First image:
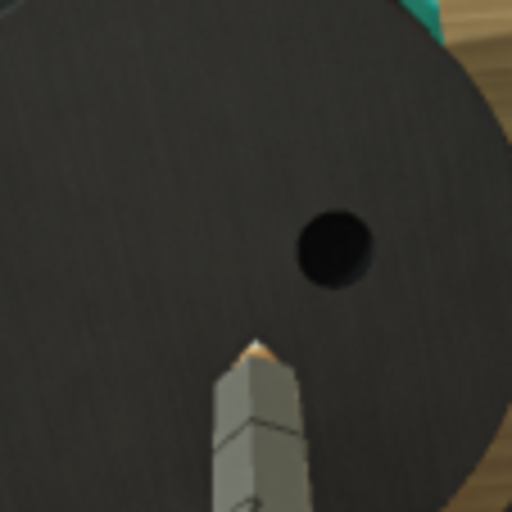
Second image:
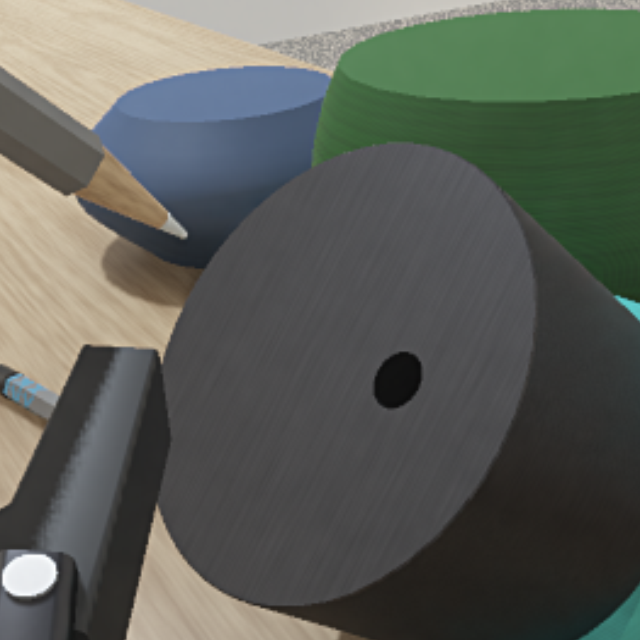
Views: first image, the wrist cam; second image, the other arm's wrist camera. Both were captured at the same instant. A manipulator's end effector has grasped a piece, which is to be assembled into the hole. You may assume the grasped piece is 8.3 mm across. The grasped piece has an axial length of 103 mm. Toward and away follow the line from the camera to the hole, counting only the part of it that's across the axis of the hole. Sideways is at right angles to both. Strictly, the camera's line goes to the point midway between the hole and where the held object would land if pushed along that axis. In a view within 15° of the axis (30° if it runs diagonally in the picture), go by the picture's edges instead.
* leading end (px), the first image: (256, 346)
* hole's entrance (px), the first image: (335, 250)
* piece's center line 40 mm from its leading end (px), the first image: (262, 484)
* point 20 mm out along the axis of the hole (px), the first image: (357, 299)
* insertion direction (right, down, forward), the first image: [-0.06, -0.49, 0.87]
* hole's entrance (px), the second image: (397, 380)
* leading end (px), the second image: (185, 235)
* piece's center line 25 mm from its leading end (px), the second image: (23, 126)
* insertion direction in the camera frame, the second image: [0.58, 0.29, 0.76]
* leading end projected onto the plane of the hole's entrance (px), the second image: (354, 341)
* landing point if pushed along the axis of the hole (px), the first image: (229, 250)

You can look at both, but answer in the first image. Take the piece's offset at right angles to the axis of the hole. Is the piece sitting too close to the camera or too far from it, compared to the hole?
Too close

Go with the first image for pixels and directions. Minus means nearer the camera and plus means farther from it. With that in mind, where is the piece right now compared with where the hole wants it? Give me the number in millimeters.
-4.5 mm

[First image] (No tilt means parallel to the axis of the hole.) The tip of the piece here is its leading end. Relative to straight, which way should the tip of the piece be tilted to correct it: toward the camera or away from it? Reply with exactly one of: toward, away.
toward

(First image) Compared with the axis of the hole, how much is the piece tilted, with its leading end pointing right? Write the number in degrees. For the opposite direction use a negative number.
3

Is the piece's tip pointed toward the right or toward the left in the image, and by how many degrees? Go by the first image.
Toward the right, 3°
